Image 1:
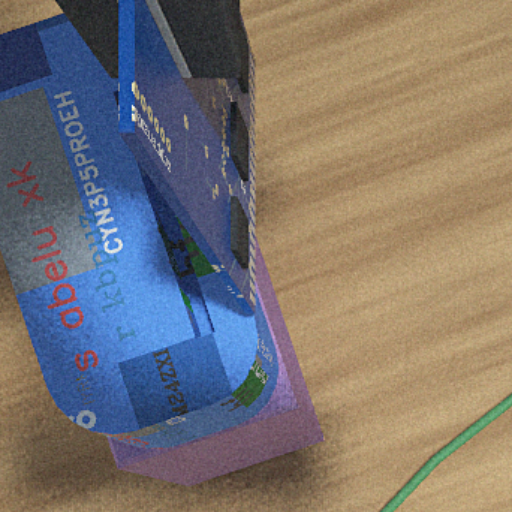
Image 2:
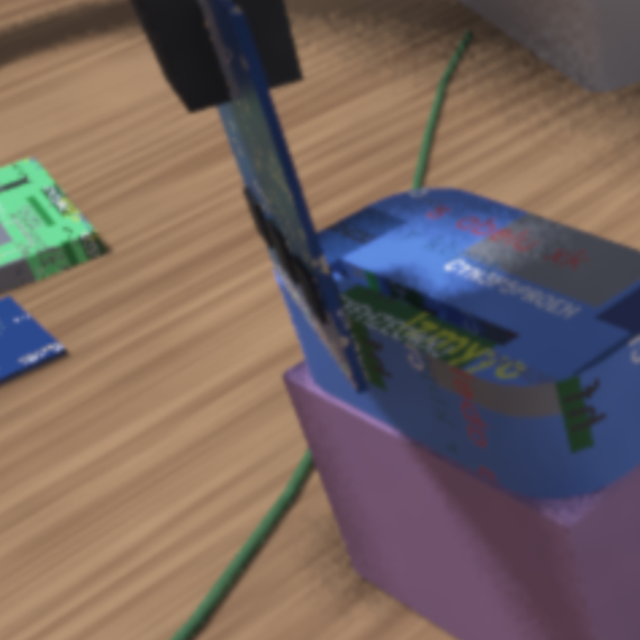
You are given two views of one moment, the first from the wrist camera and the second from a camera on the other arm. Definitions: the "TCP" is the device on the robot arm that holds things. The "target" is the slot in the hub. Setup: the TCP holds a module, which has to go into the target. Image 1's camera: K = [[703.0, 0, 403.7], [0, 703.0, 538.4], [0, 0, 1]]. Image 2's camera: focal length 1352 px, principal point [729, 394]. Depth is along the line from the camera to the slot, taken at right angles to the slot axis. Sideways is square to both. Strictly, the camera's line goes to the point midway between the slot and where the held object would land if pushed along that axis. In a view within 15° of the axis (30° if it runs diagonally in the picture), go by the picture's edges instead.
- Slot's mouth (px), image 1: [164, 211]
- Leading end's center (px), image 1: [250, 186]
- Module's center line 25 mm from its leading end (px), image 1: [211, 96]
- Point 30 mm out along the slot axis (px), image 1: [88, 108]
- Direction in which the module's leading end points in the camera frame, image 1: [0.00, 0.00, 1.00]
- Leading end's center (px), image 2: [319, 327]
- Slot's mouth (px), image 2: [416, 299]
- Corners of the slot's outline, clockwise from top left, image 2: [322, 267], [340, 258], [520, 334], [503, 346]
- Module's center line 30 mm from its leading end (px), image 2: [256, 147]
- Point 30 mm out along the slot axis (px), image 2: [365, 125]
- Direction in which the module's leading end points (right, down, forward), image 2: [0.12, 0.81, 0.58]
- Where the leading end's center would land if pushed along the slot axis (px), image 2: [324, 343]
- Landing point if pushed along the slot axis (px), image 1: [254, 195]
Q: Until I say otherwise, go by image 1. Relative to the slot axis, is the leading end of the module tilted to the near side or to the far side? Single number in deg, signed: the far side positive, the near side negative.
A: 0
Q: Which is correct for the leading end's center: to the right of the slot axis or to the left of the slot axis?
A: Right
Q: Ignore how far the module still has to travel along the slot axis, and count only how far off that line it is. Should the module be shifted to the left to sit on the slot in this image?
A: Yes
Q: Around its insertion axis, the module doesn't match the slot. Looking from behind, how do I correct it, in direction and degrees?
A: Counter-clockwise by 19°
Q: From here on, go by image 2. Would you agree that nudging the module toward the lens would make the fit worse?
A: Yes
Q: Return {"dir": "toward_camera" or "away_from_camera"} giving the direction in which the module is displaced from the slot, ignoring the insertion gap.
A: {"dir": "toward_camera"}
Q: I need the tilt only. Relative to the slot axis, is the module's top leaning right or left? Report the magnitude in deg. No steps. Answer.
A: 0°
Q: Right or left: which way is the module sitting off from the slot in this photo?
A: left
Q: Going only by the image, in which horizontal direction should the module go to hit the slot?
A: Rightward
